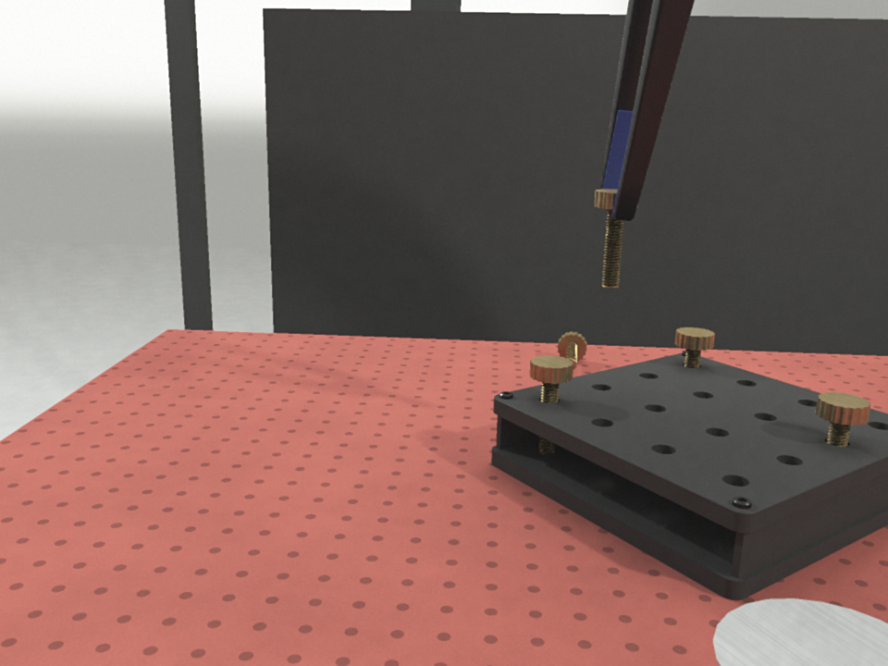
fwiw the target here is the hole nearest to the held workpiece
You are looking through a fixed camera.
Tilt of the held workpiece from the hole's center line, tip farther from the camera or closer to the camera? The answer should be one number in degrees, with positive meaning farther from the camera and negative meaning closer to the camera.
0

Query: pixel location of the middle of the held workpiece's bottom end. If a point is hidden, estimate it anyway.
(610,286)

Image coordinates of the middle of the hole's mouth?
(601,387)

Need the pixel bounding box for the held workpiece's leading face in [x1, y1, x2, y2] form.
[601, 284, 618, 288]

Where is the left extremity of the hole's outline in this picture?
(591,386)

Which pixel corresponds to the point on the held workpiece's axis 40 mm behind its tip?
(616,198)

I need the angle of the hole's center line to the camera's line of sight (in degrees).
72°

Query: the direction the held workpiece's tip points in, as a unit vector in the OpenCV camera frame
[-0.02, 0.96, 0.27]

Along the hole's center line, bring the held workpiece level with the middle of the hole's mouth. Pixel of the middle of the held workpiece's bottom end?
(602,387)

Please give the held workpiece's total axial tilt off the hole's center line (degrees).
1°

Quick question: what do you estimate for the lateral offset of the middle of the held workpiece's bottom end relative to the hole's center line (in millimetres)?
0.7 mm
